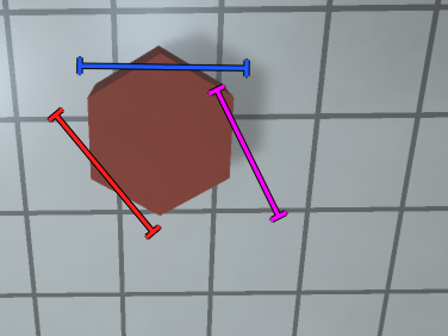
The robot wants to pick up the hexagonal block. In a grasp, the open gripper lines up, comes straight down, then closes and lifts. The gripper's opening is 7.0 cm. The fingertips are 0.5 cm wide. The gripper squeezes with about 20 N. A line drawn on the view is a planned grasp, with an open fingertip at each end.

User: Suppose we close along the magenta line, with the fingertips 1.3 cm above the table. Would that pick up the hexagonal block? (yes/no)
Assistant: no
